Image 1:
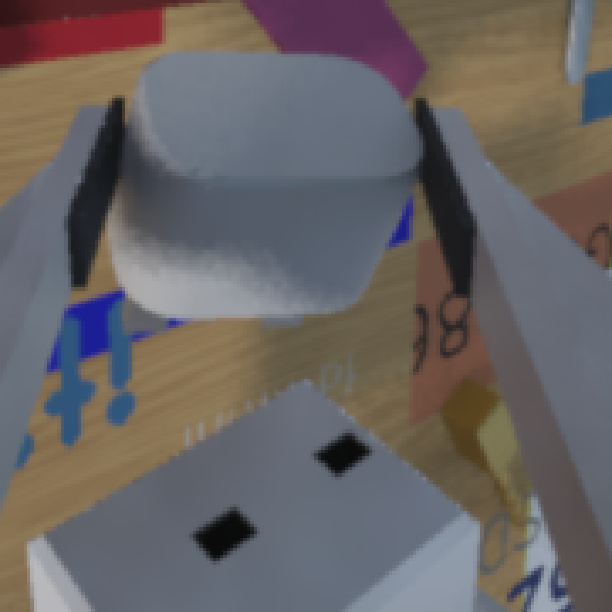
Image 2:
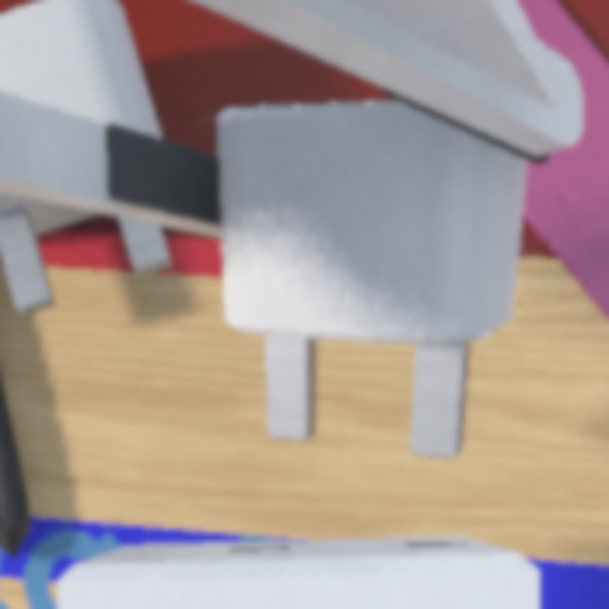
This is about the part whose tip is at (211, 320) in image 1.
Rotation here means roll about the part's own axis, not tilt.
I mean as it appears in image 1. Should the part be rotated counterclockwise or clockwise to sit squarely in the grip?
clockwise
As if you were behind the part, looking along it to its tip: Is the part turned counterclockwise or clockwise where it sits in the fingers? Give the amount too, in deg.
14° counterclockwise
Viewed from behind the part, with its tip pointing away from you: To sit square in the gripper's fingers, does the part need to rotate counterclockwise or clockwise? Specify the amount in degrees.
14° clockwise
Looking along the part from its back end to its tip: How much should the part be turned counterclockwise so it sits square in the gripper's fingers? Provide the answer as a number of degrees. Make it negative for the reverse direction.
-14
